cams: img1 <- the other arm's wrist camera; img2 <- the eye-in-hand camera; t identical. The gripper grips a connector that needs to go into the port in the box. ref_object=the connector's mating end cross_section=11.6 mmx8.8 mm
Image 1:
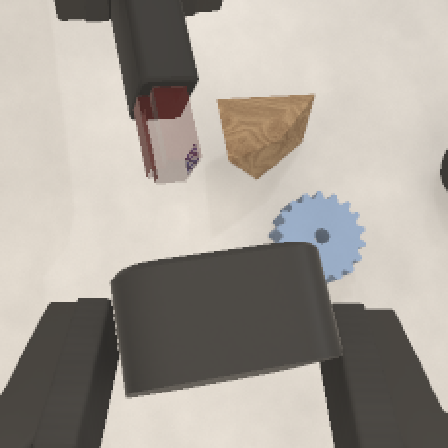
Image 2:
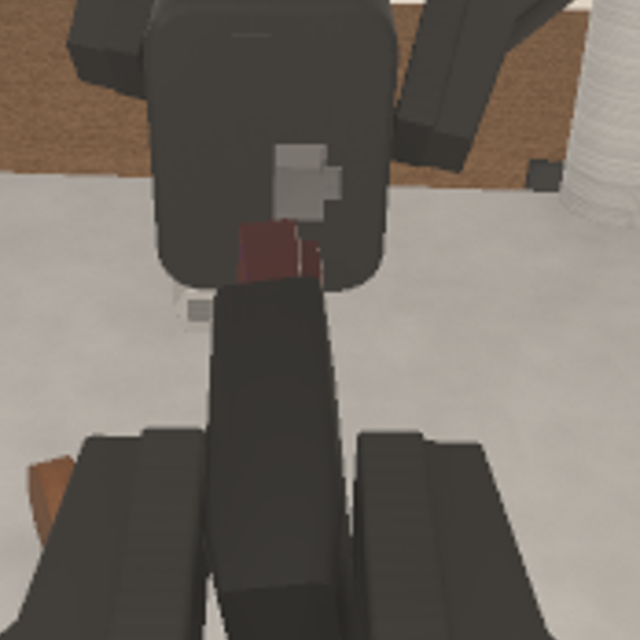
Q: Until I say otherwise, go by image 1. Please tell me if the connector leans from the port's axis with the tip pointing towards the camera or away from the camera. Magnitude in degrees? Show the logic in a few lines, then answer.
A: Tip at x=177, y=171
30 mm back along its center line: x=149, y=35
If it were straight, that would be at x=153, y=36
The difference has a component of 2.0 px towards the camera
At about 3.03 px/mm, that's 2.0 / 3.03 = 0.7 mm
Its back end leans asin(0.7 / 30) = 1° that way, so its tip points away from the camera
Answer: away, 1°

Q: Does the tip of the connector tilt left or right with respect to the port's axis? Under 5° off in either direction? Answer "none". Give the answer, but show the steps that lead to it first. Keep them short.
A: Tip at x=177, y=171
30 mm back along its center line: x=149, y=35
If it were straight, that would be at x=153, y=36
The difference has a component of 3.8 px left
At about 4.93 px/mm, that's 3.8 / 4.93 = 0.8 mm
Its back end leans asin(0.8 / 30) = 2° that way, so its tip points right
Answer: none

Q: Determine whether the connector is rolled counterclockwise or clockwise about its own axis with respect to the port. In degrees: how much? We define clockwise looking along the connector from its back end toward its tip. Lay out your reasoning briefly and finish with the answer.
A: Across its tip, its midline runs from x=155, y=173 to x=199, y=170
Matched to the port, that would run from x=154, y=175 to x=199, y=168
So it's rolled about 8° counterclockwise
Answer: counterclockwise, 8°
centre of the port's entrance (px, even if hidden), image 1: x=179, y=288
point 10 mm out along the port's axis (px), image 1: x=170, y=236
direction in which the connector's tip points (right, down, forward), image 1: [0.20, 0.95, -0.23]
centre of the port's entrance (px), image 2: x=299, y=182
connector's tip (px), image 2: x=274, y=261
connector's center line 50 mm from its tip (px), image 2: x=283, y=598
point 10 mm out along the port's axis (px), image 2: x=299, y=222
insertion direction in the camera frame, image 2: [0.04, -0.60, 0.80]
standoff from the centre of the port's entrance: 21.9 mm
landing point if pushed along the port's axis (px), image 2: x=276, y=170
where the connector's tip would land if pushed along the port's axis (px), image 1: x=197, y=283

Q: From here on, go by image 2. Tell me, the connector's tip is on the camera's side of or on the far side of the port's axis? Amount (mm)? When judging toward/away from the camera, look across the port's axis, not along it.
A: camera's side, 1.8 mm

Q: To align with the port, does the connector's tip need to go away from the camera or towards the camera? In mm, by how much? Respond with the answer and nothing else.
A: away, 1.8 mm

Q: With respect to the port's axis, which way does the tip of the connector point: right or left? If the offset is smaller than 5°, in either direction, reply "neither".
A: neither

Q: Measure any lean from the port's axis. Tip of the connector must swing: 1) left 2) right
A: 2
